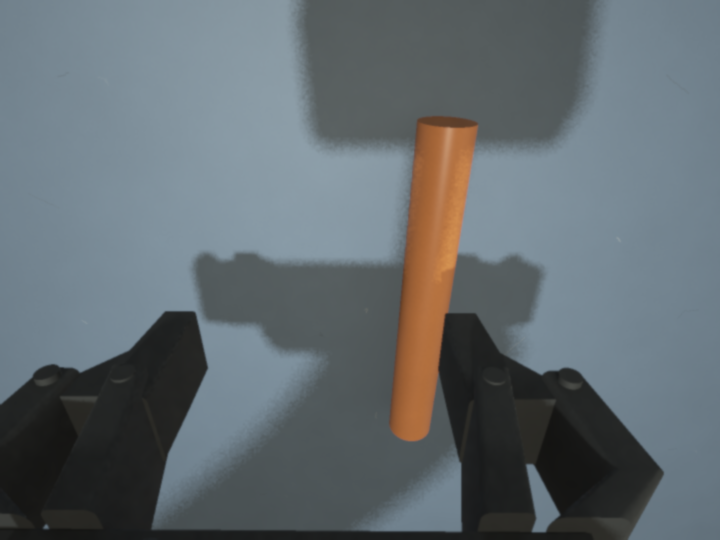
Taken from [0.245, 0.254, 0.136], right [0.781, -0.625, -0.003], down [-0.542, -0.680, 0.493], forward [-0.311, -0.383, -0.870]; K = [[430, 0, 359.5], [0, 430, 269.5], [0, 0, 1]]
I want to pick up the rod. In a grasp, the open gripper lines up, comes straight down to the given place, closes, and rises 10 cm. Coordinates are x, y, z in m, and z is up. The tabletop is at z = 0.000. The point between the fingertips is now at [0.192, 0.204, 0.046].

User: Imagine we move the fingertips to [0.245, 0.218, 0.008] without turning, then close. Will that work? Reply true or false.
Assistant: true

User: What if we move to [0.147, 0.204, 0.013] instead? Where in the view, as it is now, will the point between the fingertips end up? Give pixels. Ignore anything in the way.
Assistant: [235, 344]
